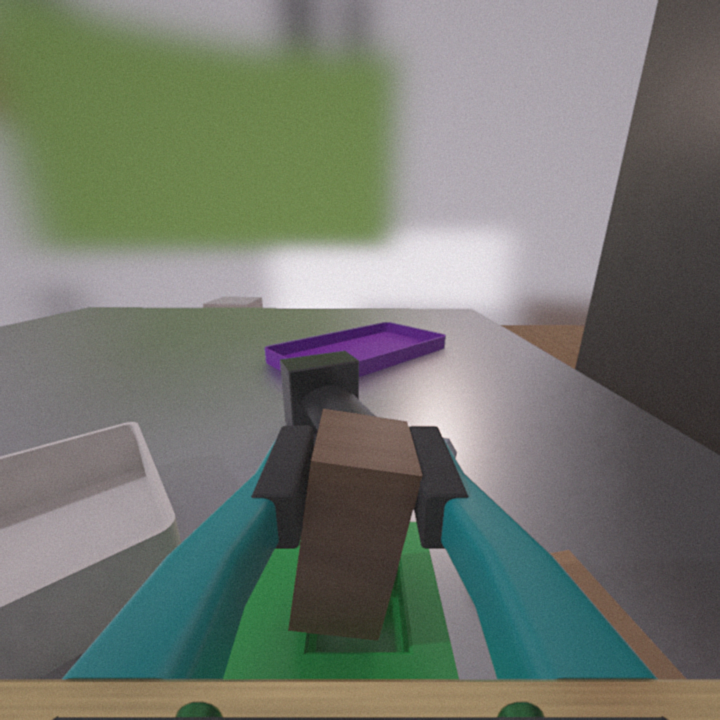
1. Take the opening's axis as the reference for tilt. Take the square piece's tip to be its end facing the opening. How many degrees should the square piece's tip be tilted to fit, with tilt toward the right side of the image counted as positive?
9°
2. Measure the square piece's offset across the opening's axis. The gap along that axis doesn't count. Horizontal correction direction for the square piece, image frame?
right
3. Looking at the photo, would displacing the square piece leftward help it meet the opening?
No
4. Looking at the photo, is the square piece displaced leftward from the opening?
Yes
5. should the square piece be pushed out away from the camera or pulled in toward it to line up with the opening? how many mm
pushed out away from the camera, 1.0 mm
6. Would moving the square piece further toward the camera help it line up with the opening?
No
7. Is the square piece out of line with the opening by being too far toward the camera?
Yes
